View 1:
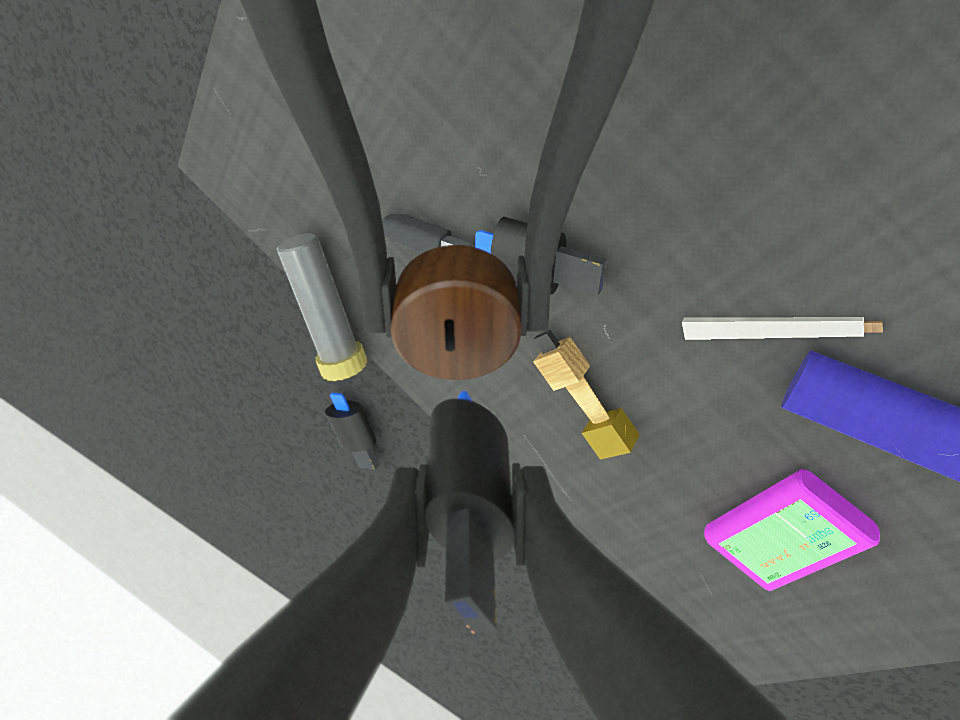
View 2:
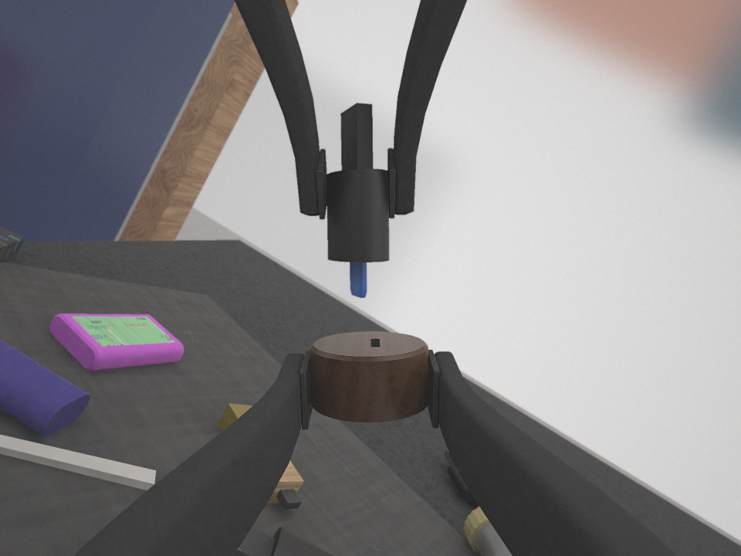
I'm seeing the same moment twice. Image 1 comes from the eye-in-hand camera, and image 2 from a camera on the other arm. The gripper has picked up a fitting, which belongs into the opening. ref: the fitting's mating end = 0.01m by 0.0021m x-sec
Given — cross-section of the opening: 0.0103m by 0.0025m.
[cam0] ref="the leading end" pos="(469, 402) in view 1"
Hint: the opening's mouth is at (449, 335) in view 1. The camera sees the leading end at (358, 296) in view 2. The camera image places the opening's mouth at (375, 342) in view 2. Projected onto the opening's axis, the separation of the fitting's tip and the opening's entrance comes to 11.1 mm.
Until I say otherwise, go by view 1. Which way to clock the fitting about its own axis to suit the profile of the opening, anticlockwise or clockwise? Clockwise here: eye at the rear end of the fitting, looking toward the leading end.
Clockwise
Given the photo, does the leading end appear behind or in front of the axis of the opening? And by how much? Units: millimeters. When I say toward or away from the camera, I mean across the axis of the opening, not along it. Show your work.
View 1: leading end at (469, 402), opening at (449, 335)
View 2: leading end at (358, 296), opening at (375, 342)
Let g be the gap along the axis, d the offset away from view 1's camera, and s the offset to the right in view 1
s ≈ 4.9 mm
In view 1 it looks 16.0 mm out along the axis: 0.65 g + 0.76 d - 0.02 s = 16.0
In view 2 it looks 13.5 mm out along the axis: 0.97 g + 0.22 d = 13.5
Solving: g = 11.3 mm, d = 11.5 mm
Final answer: 11.5 mm behind
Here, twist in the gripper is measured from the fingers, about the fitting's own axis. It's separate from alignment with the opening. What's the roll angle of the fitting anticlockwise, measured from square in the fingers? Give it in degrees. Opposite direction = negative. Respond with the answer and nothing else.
22
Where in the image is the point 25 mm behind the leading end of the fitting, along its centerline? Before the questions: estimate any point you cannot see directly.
(470, 486)
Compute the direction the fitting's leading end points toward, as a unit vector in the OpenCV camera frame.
[-0.02, -0.66, 0.75]
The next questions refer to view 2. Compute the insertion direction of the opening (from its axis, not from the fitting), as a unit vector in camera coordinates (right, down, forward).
[0.01, 1.00, 0.07]
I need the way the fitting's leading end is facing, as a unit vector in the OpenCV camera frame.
[0.01, 1.00, 0.07]
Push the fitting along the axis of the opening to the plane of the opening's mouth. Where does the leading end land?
(358, 333)
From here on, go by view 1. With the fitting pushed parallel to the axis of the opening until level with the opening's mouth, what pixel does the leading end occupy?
(469, 370)
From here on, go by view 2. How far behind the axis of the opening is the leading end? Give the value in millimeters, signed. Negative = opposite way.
11.8
